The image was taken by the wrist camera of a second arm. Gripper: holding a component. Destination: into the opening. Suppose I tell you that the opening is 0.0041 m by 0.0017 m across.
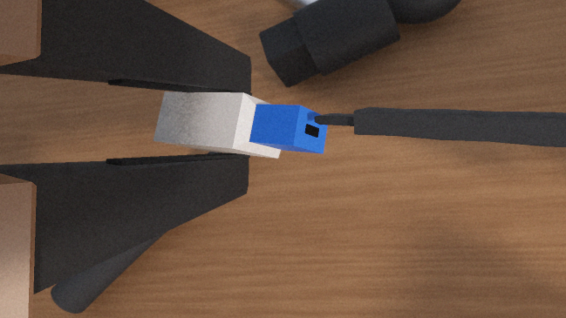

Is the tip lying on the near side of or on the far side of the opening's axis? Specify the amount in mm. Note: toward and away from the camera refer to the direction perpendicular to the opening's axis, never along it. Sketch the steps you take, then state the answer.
Tip at (318, 118), opening at (312, 130)
Gap along the axis ≈ 2.5 mm
Pushed straight in, it lands at (305, 117)
Its miss has a component of 7.0 px to the near side
Scale that way ≈ 3.49 px/mm
Offset = 7.0 / 3.49 = 2.0 mm
So: near side, 2.0 mm
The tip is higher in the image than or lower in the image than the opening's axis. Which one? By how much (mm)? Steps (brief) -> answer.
Tip at (318, 118), opening at (312, 130)
Gap along the axis ≈ 2.5 mm
Pushed straight in, it lands at (305, 117)
Its miss has a component of 12.7 px toward the top of the picture
Scale that way ≈ 6.01 px/mm
Offset = 12.7 / 6.01 = 2.1 mm
So: higher, 2.1 mm
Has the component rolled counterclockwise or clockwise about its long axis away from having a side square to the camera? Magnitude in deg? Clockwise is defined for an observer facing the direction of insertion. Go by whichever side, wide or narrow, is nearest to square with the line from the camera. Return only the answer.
counterclockwise, 8°
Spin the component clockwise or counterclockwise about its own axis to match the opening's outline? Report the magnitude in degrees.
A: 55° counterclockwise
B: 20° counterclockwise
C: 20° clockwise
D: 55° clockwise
C
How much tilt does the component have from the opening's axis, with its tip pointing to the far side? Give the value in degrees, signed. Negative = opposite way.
0
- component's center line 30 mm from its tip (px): (516, 127)
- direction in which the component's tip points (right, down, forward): [-0.91, -0.05, 0.42]
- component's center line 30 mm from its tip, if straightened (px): (516, 127)
